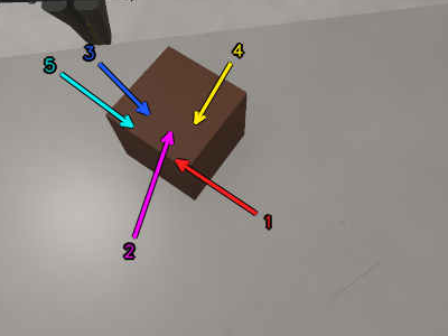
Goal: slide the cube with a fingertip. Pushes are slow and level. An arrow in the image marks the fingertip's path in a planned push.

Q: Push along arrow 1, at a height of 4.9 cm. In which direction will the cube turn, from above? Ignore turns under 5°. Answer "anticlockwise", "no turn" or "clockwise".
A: clockwise
